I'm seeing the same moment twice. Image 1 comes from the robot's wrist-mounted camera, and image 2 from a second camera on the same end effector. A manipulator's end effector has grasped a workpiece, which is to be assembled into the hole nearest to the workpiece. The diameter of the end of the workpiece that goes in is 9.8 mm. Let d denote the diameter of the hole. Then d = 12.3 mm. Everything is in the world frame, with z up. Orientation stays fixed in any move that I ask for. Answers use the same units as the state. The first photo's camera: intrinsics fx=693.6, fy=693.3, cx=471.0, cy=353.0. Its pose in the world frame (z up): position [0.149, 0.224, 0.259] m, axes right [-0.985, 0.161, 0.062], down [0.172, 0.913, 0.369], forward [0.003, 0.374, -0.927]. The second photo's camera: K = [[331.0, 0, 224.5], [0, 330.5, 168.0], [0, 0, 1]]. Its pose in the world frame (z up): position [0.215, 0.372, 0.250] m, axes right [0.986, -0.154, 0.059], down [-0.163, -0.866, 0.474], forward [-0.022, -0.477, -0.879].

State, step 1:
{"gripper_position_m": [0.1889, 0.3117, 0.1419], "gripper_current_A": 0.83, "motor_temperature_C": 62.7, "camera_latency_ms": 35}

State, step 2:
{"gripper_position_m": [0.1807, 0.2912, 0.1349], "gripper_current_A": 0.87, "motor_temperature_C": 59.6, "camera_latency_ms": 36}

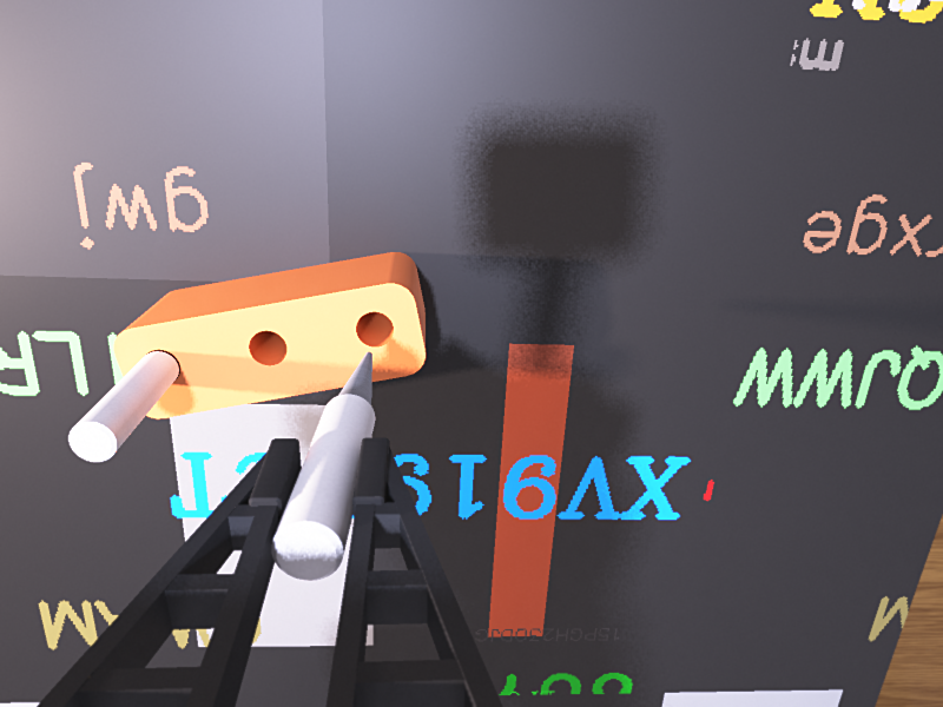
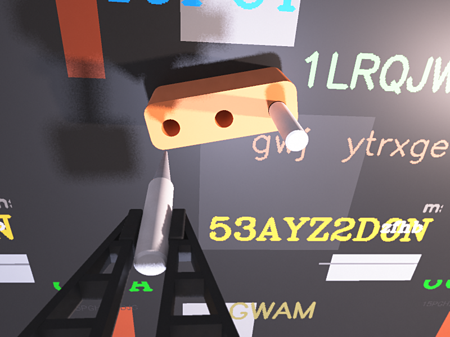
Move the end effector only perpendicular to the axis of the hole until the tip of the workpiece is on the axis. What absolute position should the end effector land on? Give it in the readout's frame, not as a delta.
[0.1818, 0.2943, 0.1349]
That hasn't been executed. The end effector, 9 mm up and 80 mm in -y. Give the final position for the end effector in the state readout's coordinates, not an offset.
[0.1807, 0.2112, 0.1439]
